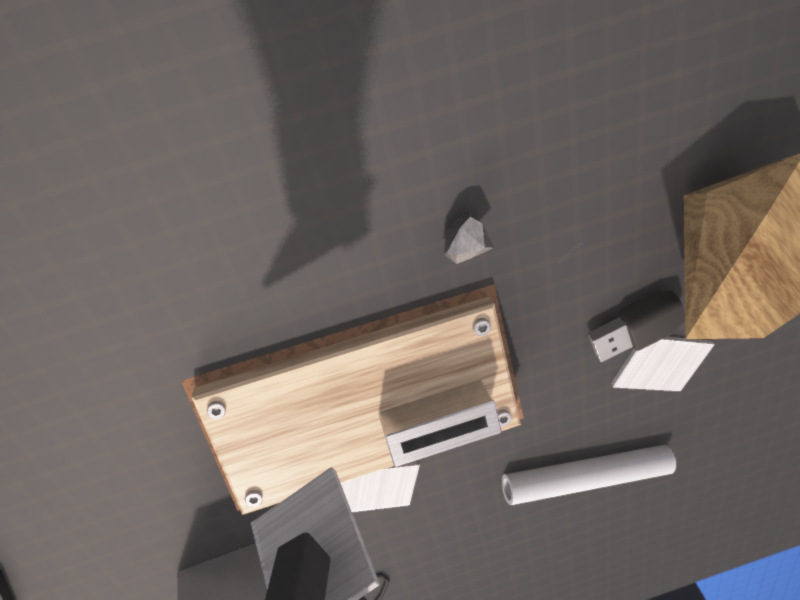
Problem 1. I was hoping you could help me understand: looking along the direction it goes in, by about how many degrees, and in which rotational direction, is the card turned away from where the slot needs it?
20° counterclockwise
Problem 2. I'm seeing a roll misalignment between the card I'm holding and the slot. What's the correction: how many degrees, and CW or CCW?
20° CW
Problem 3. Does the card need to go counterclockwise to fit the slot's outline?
No
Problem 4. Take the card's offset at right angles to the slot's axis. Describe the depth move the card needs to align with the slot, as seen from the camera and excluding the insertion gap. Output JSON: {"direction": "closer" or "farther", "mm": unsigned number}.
{"direction": "farther", "mm": 14}
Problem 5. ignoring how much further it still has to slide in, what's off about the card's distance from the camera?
it's too close
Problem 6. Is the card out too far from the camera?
No
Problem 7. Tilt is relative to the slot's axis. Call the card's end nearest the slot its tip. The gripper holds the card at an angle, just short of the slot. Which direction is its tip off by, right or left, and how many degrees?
Left, 8 degrees
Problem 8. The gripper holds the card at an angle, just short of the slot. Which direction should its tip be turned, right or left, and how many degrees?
Right, 8 degrees
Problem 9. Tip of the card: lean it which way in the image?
Right
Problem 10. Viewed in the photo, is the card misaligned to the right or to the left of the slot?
Left
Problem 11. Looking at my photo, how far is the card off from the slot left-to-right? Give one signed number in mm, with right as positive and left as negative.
-42 mm
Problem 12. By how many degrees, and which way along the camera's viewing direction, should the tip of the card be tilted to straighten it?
18° away from the camera
